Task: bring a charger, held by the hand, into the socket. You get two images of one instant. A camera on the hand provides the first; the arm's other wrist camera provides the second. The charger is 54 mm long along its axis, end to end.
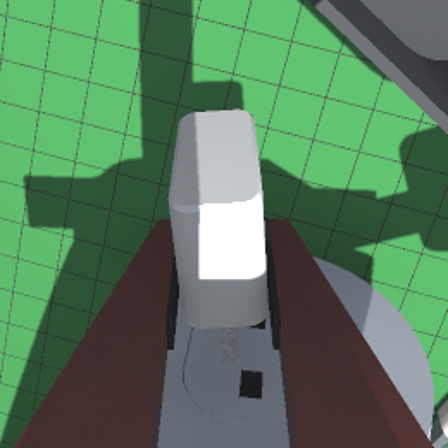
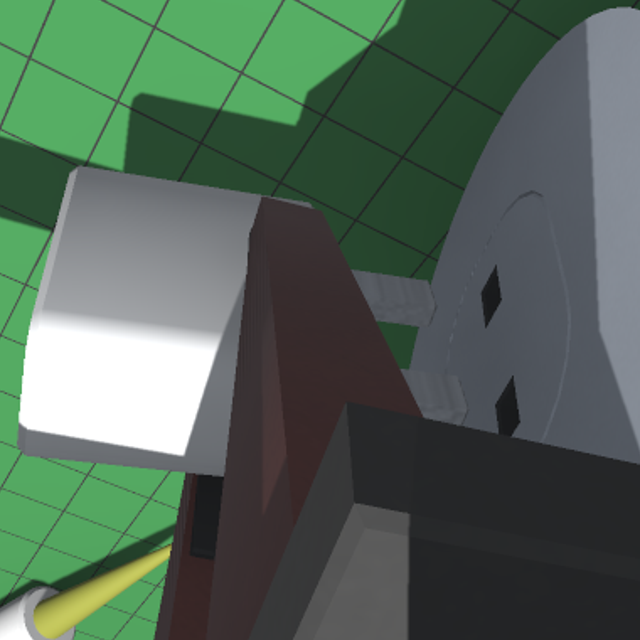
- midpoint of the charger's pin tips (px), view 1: (229,317)
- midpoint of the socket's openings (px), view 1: (253,348)
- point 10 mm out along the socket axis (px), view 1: (254,317)
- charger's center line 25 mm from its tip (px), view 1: (223,245)
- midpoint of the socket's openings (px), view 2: (498,350)
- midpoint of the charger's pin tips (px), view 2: (445,351)
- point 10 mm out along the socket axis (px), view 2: (425,331)
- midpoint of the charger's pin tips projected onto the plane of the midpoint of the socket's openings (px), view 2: (474,358)
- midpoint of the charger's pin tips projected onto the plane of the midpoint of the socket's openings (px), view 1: (229,330)

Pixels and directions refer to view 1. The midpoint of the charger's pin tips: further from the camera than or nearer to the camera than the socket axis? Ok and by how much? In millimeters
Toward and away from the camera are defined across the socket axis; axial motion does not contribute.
further, 6.0 mm

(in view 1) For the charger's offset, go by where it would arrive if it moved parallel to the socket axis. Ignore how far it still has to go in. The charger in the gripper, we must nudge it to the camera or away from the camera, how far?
To the camera, 6.0 mm.

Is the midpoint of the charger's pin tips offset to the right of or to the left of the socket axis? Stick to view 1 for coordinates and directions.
left

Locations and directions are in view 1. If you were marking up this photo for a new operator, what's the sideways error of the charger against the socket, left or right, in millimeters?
Left, 6.7 mm

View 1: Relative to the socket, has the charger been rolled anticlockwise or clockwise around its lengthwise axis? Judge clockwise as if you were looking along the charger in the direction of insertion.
anticlockwise

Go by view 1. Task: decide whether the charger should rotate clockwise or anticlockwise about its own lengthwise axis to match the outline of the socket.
clockwise

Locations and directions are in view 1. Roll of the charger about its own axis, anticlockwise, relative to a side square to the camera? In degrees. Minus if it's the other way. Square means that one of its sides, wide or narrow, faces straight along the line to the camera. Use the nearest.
-3

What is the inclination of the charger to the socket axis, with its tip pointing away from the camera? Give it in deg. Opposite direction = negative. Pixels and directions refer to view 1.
6

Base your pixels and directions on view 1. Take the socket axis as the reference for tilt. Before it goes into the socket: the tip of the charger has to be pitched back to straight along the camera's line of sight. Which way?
Toward the lens

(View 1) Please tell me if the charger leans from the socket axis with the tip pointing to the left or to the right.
right

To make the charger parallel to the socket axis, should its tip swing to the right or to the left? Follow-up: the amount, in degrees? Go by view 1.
left, 4°

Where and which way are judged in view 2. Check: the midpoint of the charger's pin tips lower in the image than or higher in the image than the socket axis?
lower

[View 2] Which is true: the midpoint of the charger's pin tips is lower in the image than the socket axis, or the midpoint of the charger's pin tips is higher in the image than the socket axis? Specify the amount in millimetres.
lower, 1.8 mm

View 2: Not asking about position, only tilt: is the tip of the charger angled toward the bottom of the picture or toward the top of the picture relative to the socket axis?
up

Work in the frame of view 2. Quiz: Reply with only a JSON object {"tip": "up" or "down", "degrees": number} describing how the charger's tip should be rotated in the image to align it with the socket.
{"tip": "down", "degrees": 7}
